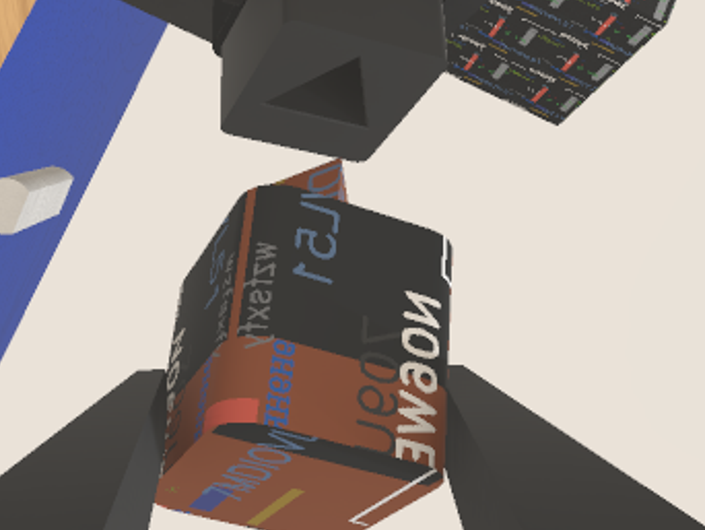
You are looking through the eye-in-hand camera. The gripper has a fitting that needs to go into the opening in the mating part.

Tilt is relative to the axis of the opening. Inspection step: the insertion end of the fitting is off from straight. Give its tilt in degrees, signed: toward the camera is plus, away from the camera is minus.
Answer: -4°
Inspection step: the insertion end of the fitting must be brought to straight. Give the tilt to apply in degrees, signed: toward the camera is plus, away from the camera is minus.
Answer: 4°
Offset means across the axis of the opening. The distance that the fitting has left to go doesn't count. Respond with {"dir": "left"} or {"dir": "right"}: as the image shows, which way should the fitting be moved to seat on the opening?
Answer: {"dir": "right"}
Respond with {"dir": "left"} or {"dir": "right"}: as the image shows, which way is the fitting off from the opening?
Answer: {"dir": "left"}
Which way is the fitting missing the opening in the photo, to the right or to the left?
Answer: It's missing it to the left.
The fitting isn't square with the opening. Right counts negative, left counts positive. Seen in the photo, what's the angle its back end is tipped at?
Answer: 6°
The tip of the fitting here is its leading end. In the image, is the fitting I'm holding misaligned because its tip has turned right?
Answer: Yes
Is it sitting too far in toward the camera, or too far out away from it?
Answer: Too far in toward the camera
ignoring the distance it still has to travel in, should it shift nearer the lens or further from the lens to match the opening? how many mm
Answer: further from the lens, 1.0 mm
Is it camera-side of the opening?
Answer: Yes.
